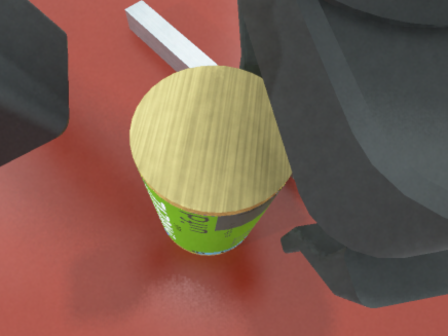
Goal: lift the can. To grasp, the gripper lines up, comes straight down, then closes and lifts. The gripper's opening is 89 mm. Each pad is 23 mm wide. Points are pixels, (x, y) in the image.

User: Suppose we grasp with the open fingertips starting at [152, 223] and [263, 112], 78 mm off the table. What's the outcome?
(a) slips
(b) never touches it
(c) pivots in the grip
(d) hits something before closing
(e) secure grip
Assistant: e
